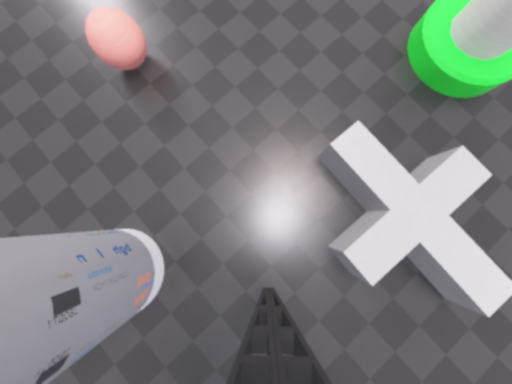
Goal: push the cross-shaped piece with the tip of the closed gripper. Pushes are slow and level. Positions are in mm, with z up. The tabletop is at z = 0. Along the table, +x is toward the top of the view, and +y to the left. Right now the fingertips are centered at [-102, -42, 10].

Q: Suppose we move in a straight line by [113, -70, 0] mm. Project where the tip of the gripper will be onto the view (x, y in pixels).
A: [353, 147]

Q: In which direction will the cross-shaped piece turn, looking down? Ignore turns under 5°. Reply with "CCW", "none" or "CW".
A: CW

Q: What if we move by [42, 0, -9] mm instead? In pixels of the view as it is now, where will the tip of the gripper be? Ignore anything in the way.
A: [267, 236]

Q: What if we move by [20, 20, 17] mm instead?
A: [239, 272]

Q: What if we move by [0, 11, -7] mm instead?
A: [253, 290]
